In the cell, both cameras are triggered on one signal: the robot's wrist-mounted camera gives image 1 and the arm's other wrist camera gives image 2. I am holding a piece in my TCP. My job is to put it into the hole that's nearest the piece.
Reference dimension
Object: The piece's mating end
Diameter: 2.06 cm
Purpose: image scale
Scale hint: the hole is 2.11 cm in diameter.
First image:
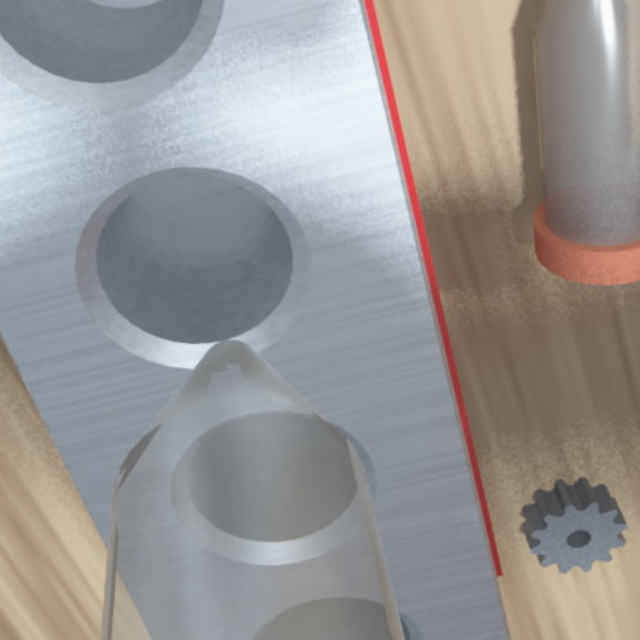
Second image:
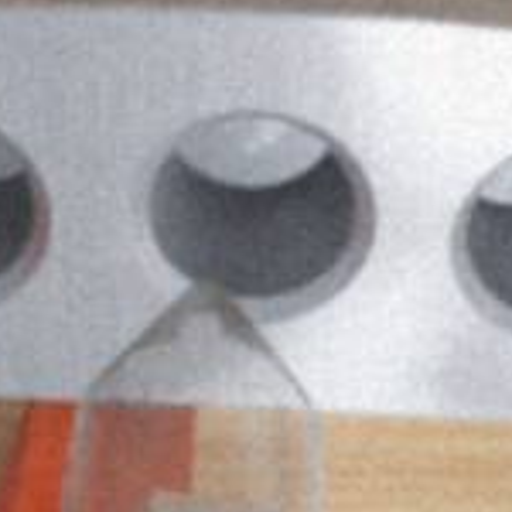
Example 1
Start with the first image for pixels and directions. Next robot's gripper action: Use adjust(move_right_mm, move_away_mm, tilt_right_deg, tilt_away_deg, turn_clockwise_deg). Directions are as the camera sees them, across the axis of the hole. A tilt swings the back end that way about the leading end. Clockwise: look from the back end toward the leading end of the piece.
adjust(-4.0, -3.1, -3, 0, 0)
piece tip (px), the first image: [230, 361]
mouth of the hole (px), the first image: [194, 273]
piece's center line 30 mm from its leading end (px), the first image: [249, 619]
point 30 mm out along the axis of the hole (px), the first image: [180, 476]
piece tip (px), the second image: [206, 304]
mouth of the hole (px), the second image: [252, 222]
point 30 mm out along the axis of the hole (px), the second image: [252, 408]
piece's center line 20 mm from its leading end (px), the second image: [197, 449]
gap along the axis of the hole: 11.0 mm
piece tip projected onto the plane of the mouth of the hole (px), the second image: [209, 244]
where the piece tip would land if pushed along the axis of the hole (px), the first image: [230, 299]
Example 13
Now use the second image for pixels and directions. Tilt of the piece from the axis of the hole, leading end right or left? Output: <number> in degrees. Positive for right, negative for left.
1
